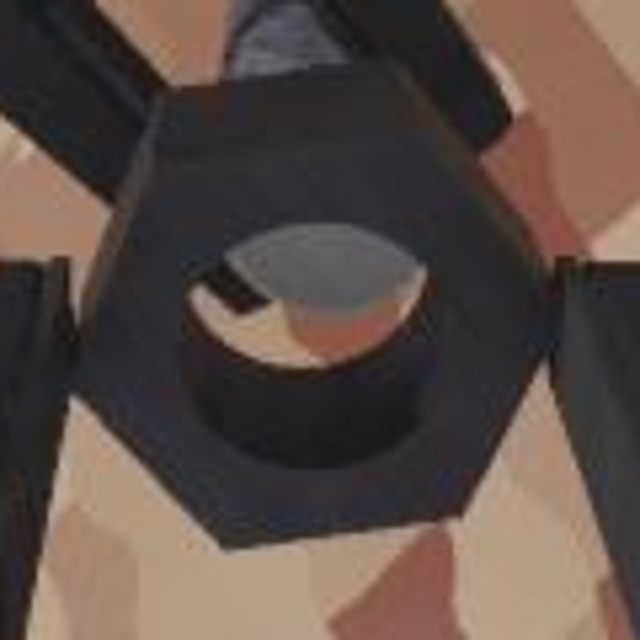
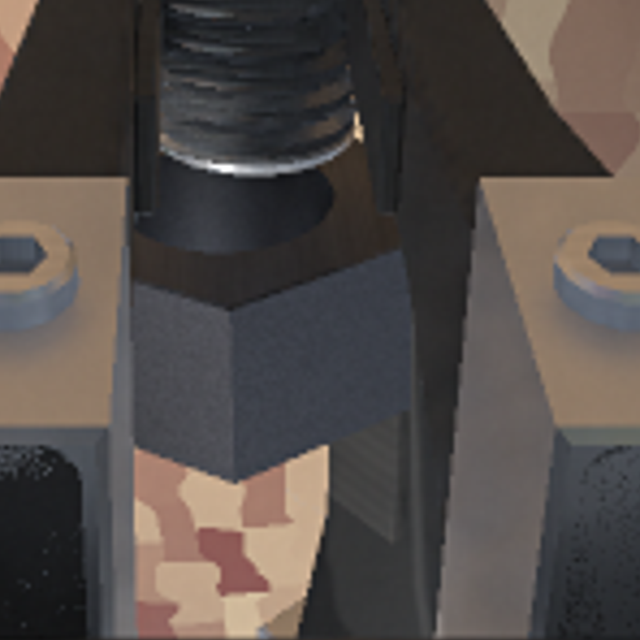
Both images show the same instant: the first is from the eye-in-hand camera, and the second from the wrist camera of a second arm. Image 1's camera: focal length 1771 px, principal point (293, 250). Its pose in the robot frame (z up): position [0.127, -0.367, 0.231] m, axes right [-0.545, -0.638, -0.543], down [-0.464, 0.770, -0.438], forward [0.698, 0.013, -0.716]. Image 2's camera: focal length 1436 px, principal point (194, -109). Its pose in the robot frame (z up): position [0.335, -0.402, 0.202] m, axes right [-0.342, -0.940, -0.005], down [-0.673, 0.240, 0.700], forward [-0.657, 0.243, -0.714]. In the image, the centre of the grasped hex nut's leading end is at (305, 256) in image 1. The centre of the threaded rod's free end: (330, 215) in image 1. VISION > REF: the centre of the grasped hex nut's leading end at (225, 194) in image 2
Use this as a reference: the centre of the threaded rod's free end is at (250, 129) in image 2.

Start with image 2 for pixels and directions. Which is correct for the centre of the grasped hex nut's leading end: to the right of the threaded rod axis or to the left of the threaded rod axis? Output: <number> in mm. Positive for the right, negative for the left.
-2.3

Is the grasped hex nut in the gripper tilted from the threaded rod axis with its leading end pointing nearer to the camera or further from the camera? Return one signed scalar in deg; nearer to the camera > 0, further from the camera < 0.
+1

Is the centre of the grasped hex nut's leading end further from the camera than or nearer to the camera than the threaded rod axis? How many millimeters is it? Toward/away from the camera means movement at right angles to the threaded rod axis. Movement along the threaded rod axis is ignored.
0.6 mm nearer

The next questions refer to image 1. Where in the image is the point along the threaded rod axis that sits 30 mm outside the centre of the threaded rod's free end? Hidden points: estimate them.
(338, 381)

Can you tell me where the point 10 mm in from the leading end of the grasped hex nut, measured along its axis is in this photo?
(311, 309)

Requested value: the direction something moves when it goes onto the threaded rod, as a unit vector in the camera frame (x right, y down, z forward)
[0.00, -0.40, 0.92]

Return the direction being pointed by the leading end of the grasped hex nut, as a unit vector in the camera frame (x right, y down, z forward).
[-0.04, -0.40, 0.92]

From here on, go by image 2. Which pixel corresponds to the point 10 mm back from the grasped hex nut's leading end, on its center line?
(227, 288)

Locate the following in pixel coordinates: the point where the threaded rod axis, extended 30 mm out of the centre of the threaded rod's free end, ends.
(247, 411)

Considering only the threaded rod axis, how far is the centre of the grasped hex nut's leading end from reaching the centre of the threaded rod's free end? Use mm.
6.3 mm

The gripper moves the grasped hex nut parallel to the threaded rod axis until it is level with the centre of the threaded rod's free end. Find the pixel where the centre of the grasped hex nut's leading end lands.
(225, 131)

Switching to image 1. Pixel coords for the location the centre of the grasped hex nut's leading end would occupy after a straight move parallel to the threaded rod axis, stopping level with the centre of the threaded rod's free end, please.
(304, 226)

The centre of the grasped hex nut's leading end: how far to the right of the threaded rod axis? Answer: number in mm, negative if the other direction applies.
-2.2
